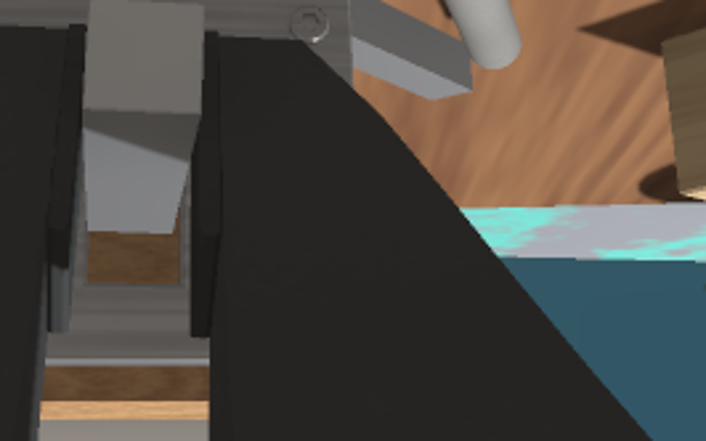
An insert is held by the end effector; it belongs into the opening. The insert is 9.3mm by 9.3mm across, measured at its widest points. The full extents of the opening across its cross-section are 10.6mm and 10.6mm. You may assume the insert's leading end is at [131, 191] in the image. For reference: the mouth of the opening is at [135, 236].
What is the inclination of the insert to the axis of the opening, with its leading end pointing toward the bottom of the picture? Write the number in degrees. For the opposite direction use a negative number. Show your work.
Leading end at [131, 191]
30 mm back along its center line: [138, 119]
If it were straight, that would be at [148, 113]
The difference has a component of 5.6 px toward the bottom of the picture
At about 10.49 px/mm, that's 5.6 / 10.49 = 0.5 mm
Its tail end leans asin(0.5 / 30) = 1° that way, so its leading end points toward the top of the picture
=> -1
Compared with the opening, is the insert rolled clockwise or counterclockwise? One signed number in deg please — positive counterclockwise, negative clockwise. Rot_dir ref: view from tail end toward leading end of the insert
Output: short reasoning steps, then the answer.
Across its leading end, its midline runs from [89, 189] to [173, 192]
Matched to the opening, that would run from [89, 190] to [173, 191]
So it's rolled about 2° clockwise
=> -2
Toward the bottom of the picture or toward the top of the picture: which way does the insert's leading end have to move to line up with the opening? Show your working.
Leading end at [131, 191], opening at [135, 236]
Gap along the axis ≈ 6.3 mm
Pushed straight in, it lands at [129, 204]
Its miss has a component of 32.2 px toward the top of the picture
Scale that way ≈ 8.59 px/mm
Offset = 32.2 / 8.59 = 3.7 mm
=> Down
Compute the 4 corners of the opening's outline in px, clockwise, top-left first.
[89, 190], [181, 191], [181, 283], [87, 282]
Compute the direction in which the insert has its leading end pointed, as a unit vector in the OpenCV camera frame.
[-0.10, 0.33, 0.94]
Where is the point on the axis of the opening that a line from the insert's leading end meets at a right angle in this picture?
[138, 224]
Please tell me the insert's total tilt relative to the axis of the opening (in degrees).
2
